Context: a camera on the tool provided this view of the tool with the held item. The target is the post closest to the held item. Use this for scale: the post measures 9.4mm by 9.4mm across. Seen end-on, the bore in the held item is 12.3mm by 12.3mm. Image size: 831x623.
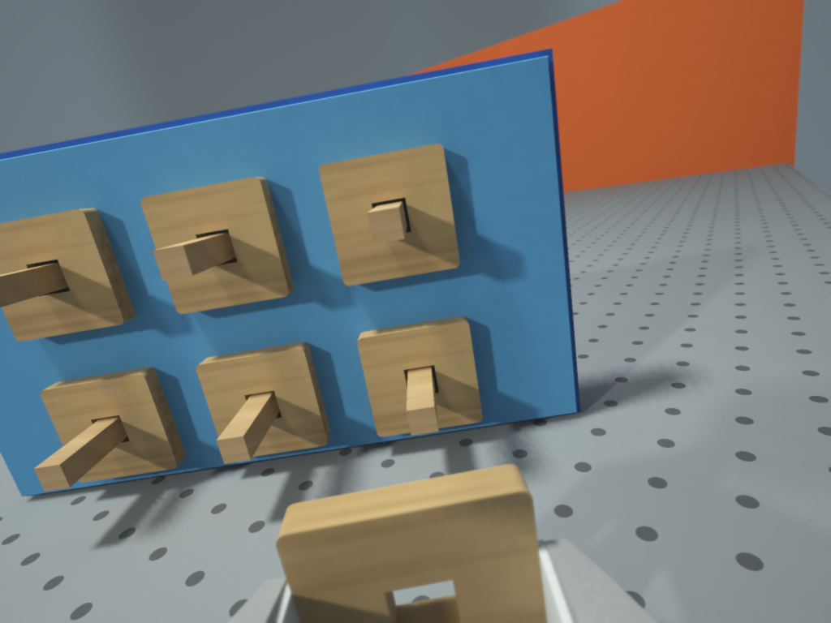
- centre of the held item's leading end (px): (421, 576)
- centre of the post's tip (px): (422, 421)
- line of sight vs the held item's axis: 46°
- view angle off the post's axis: 30°
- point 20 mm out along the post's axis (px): (423, 456)
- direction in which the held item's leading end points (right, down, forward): [-0.06, -0.27, 0.96]
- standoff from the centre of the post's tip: 62.7 mm
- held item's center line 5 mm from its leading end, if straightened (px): (421, 598)
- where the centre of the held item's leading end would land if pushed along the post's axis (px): (418, 416)
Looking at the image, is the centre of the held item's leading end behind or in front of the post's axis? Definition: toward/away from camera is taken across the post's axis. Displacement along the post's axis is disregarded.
in front
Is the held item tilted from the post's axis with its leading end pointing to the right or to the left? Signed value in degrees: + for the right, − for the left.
-3
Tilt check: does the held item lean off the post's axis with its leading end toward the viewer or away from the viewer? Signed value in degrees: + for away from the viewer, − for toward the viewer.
0
